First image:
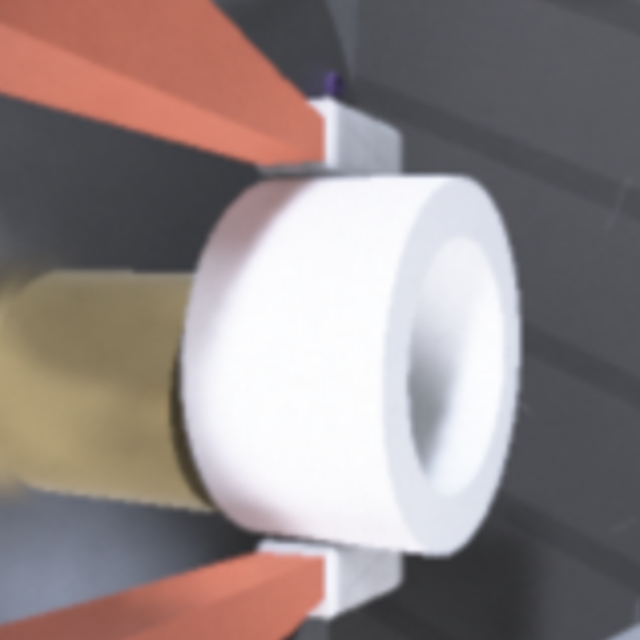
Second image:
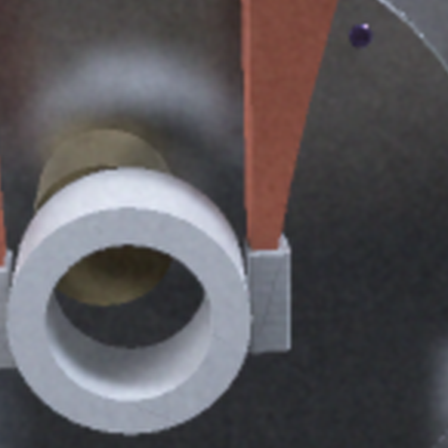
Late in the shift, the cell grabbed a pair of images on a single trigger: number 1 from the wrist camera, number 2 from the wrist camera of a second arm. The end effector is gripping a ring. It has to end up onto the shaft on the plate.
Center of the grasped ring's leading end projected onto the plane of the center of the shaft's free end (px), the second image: (129, 275)
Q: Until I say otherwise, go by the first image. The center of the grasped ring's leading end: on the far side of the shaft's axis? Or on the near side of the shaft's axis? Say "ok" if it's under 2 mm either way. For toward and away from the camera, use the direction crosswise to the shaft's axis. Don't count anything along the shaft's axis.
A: Far side
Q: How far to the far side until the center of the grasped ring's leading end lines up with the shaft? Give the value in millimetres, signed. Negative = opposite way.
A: -7.1
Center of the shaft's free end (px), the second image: (103, 236)
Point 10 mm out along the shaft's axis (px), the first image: (319, 400)
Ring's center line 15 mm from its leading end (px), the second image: (129, 308)
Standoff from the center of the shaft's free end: 0.9 mm
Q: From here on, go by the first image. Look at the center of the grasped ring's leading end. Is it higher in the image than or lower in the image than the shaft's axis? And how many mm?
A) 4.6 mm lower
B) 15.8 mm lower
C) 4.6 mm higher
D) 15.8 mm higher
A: C
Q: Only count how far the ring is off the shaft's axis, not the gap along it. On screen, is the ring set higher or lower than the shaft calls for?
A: higher
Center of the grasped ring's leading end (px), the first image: (280, 355)
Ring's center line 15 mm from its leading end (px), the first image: (400, 362)
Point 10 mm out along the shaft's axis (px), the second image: (102, 256)
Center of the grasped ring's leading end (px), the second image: (129, 277)
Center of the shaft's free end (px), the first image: (238, 393)
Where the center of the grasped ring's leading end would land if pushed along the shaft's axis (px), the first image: (273, 355)
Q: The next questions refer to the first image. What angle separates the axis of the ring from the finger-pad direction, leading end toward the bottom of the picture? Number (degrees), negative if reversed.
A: -3
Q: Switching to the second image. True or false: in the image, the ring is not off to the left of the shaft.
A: True
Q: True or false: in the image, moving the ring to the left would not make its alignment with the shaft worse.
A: True
